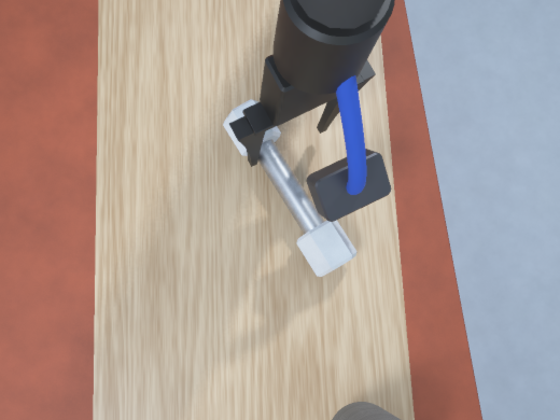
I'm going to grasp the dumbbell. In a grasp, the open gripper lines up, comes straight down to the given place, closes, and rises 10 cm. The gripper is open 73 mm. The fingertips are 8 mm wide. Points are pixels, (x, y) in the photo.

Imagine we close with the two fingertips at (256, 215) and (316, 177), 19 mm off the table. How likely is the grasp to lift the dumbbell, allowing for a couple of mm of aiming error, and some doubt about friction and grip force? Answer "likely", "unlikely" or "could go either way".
likely
